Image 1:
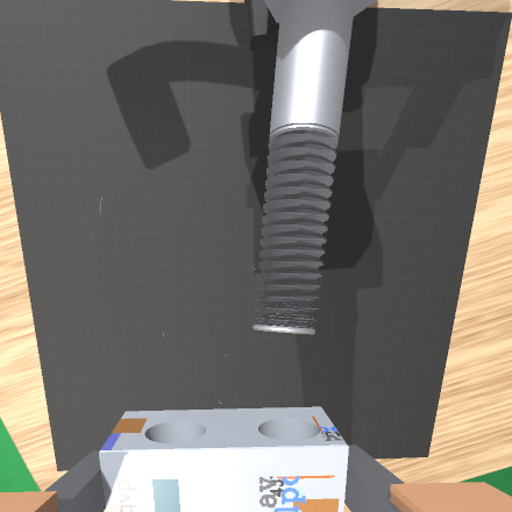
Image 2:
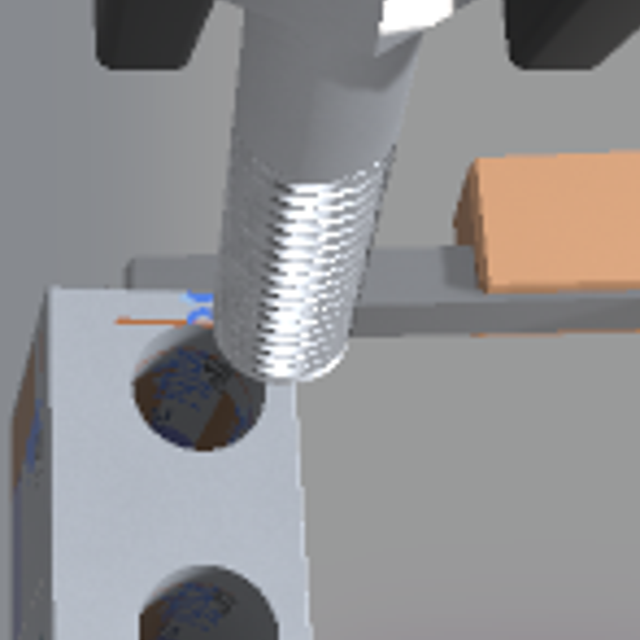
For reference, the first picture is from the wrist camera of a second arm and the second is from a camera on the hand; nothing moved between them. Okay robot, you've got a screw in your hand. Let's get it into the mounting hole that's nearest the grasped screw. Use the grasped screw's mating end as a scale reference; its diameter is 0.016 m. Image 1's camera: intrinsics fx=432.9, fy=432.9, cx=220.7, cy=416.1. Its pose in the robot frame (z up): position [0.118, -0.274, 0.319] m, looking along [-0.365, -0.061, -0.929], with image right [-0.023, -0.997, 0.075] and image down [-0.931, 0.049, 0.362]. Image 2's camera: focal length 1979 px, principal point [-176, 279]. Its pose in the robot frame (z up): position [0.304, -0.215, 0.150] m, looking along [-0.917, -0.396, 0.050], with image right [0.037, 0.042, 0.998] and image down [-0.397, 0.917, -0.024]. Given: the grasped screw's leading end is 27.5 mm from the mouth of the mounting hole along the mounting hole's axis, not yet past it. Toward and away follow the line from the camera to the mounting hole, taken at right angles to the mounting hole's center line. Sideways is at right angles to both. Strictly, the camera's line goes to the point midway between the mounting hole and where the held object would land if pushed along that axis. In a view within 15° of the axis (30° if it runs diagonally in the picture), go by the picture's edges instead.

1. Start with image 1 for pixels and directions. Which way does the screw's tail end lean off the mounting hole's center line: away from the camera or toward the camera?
away

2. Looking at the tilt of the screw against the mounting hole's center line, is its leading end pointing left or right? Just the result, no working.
left

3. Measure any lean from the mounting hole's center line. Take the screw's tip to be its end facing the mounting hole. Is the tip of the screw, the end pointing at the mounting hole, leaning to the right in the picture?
No

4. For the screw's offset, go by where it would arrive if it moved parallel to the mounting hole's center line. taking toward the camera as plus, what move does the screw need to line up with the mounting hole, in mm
-5 mm

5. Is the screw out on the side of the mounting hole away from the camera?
No
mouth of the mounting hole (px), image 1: [288, 428]
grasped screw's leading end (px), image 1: [283, 332]
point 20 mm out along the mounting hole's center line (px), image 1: [290, 357]
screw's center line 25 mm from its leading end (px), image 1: [294, 224]
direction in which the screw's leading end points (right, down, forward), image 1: [-0.07, 0.97, 0.21]
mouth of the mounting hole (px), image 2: [198, 387]
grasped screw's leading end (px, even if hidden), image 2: [280, 325]
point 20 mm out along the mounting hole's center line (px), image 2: [228, 327]
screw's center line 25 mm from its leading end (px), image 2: [300, 211]
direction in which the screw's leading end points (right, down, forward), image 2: [0.12, 0.49, 0.87]
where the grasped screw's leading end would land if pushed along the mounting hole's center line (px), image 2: [233, 407]
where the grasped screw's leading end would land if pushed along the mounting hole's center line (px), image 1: [281, 435]

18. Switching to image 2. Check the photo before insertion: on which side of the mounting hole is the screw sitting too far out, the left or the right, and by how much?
The right, 5 mm

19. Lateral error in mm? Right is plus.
5 mm
